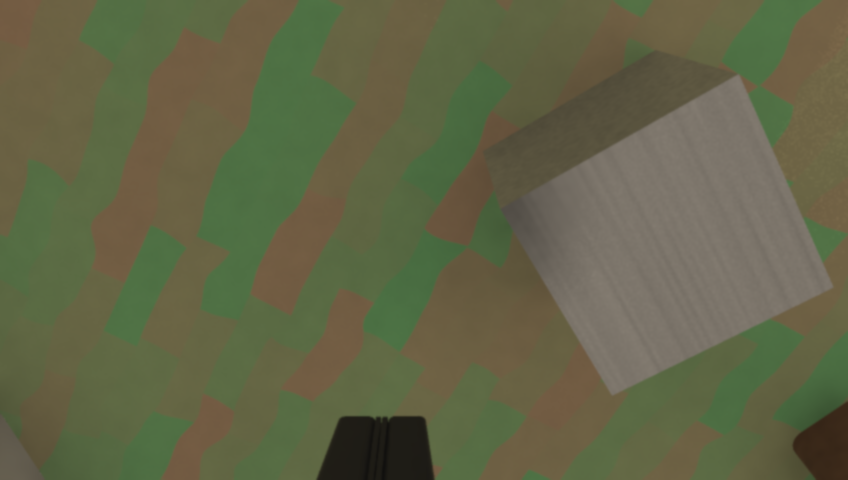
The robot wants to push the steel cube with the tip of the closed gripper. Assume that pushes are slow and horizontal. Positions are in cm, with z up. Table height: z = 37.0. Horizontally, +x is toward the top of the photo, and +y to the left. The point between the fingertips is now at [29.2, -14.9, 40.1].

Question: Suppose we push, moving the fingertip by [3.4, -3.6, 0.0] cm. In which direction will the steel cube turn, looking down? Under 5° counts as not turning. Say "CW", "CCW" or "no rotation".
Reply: no rotation

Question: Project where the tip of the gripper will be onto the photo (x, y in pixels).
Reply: [595, 283]

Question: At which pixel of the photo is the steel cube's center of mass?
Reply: [635, 210]

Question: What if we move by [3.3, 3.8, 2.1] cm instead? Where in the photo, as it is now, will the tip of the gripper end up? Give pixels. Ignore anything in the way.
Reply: [95, 350]
